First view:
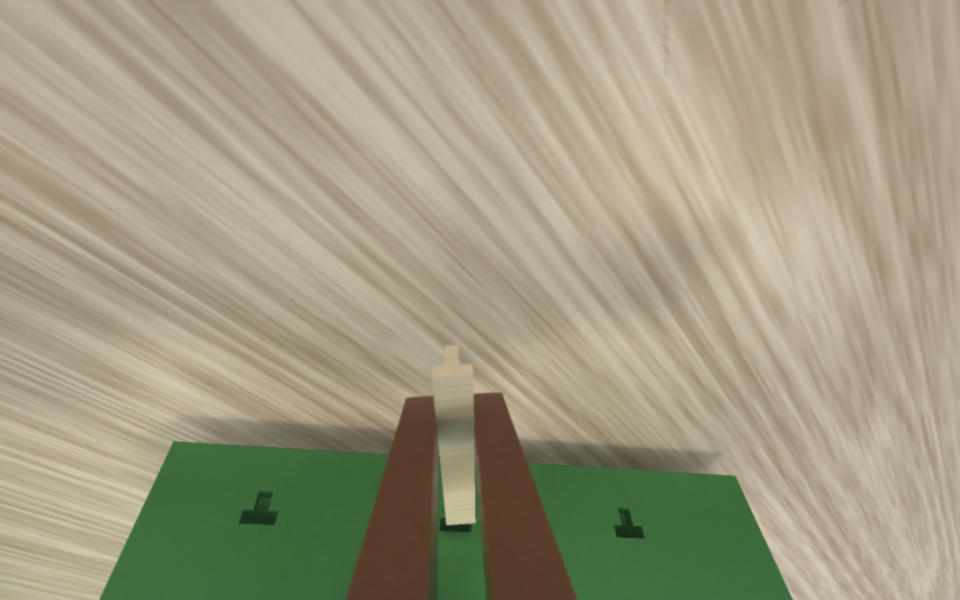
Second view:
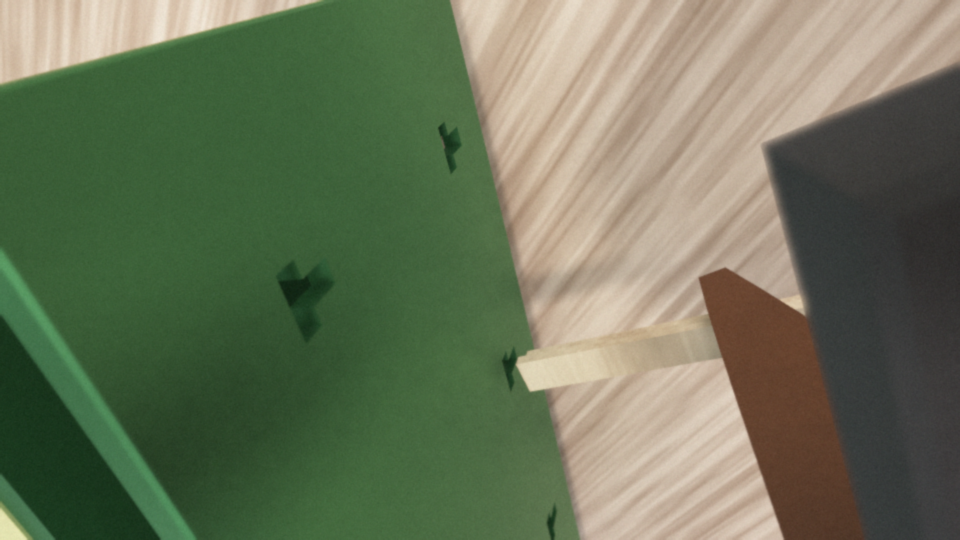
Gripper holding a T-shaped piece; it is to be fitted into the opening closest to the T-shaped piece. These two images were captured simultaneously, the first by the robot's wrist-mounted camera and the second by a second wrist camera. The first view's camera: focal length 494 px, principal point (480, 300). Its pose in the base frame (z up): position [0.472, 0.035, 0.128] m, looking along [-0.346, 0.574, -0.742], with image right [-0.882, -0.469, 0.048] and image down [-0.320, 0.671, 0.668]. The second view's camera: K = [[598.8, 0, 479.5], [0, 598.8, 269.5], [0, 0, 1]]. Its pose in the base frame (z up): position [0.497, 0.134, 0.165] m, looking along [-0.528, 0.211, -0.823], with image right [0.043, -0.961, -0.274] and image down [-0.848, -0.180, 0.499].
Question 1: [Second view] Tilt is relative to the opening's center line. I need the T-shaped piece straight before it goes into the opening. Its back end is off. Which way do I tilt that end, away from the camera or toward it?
Away from the camera.
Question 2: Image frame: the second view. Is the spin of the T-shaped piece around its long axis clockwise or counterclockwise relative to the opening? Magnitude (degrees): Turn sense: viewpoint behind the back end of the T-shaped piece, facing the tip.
Counterclockwise, 1°
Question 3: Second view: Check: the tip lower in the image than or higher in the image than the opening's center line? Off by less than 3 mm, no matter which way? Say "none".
none
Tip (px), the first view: (460, 509)
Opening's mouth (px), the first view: (455, 515)
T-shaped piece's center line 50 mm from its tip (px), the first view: (453, 387)
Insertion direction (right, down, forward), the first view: [-0.20, 0.74, 0.65]
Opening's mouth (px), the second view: (511, 364)
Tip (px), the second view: (526, 366)
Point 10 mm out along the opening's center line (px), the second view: (557, 363)
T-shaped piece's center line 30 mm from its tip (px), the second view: (671, 338)
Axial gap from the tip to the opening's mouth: 3 mm
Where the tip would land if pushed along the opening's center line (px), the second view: (511, 366)
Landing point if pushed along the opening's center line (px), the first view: (458, 515)
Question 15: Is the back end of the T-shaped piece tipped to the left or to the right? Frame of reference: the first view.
left
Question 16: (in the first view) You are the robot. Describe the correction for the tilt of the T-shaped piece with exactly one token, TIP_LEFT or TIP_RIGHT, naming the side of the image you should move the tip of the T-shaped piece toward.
TIP_LEFT
